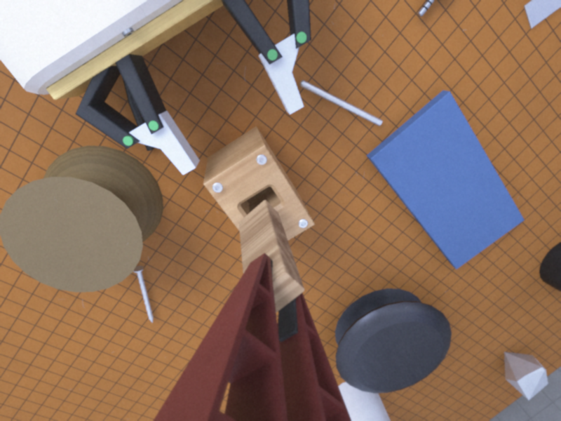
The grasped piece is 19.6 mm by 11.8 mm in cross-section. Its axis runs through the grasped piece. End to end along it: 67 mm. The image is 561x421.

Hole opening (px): [261, 205]
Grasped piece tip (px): [258, 218]
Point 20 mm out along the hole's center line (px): [264, 220]
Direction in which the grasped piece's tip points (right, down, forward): [-0.13, -0.42, 0.90]
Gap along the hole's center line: 9.8 mm
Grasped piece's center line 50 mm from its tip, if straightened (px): [269, 270]
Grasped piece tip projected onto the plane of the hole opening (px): [257, 210]
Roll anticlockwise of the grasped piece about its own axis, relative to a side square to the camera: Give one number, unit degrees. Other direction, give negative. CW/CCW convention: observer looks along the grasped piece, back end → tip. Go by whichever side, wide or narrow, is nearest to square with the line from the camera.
31
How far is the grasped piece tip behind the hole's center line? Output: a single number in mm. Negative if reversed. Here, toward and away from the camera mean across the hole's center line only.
2.8
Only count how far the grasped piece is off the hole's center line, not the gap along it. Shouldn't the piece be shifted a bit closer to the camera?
Yes
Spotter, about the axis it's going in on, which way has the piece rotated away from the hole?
Counterclockwise
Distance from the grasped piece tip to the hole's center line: 4.0 mm
